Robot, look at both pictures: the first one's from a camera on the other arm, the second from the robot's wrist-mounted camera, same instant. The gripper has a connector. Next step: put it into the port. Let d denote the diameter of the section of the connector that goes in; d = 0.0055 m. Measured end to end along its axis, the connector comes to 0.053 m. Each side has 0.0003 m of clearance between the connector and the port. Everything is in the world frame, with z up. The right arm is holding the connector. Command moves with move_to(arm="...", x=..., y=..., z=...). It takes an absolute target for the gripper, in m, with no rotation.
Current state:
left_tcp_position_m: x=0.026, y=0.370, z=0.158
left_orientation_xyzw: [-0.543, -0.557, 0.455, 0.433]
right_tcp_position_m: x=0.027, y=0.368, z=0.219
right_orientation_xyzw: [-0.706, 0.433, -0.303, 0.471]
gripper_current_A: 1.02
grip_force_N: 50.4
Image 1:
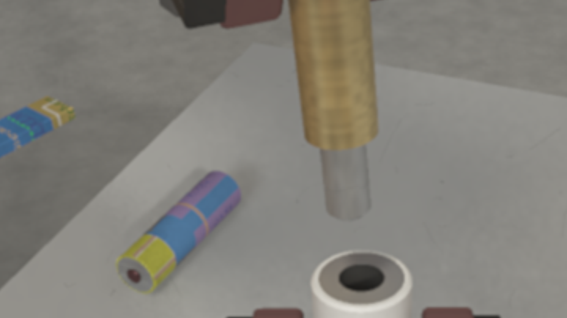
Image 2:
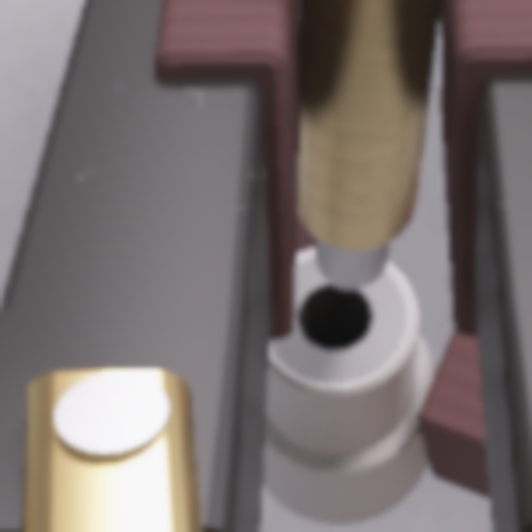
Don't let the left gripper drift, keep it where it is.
move_to(arm="left", x=0.026, y=0.370, z=0.158)
